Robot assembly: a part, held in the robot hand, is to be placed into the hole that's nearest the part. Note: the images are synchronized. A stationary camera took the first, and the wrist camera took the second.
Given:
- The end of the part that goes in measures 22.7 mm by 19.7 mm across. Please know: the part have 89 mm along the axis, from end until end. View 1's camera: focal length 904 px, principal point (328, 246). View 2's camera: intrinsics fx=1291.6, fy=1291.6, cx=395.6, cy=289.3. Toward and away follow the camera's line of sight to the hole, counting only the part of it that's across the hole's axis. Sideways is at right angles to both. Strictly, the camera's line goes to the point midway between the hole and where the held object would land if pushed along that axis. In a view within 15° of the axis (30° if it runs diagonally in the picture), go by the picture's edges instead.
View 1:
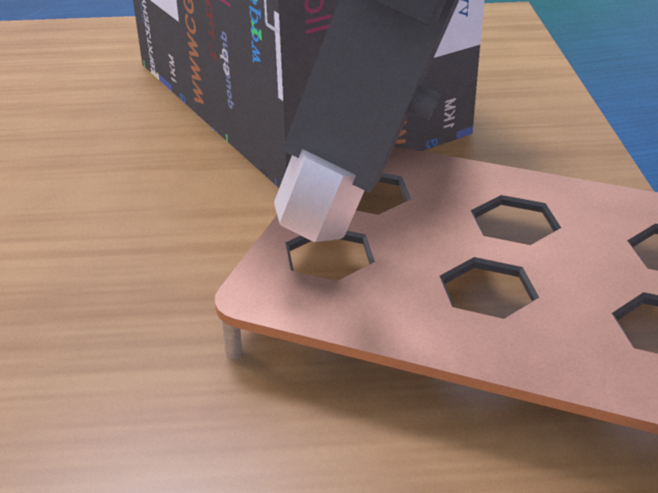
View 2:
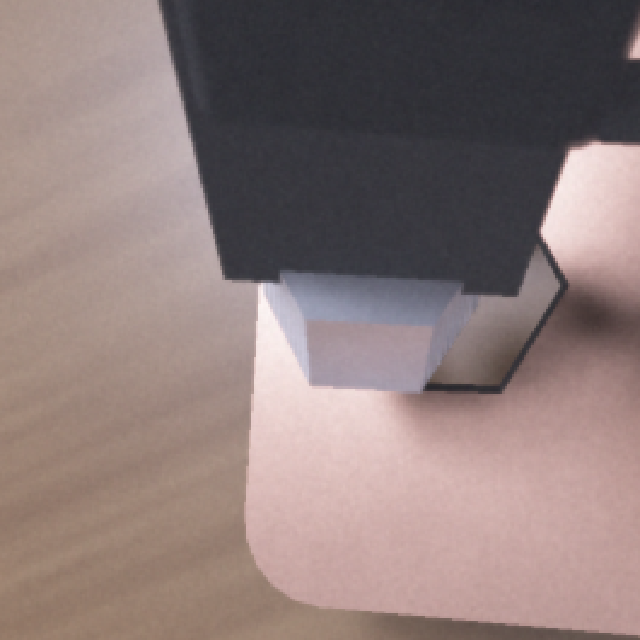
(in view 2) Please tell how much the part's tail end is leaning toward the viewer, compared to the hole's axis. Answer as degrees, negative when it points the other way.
11
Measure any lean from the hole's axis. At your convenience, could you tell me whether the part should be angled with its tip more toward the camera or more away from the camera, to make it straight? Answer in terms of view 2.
Toward
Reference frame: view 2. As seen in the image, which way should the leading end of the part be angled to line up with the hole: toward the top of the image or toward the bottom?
top
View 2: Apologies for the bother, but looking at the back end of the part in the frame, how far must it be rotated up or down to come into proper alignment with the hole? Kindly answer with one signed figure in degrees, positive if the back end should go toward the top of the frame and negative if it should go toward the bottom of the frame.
-20°
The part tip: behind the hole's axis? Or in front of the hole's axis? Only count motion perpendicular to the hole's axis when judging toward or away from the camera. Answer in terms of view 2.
behind
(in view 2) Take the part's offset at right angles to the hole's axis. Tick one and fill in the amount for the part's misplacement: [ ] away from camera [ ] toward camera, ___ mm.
Away from camera, 3 mm
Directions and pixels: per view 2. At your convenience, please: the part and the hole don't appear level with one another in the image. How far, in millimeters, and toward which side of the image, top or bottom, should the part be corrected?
Toward the top, 6 mm
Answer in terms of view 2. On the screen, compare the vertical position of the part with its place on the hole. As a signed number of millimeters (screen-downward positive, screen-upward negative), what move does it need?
-6 mm
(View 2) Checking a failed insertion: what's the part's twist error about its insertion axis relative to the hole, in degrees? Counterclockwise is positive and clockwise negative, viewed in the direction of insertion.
2°
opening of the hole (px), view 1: (329, 252)
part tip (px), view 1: (307, 222)
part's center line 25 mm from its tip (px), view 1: (338, 146)
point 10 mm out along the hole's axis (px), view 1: (328, 224)
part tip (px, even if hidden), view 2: (370, 304)
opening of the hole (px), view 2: (445, 283)
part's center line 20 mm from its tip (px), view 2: (374, 229)
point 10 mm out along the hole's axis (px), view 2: (422, 270)
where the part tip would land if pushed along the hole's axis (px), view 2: (402, 317)
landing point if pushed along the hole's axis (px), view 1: (308, 256)
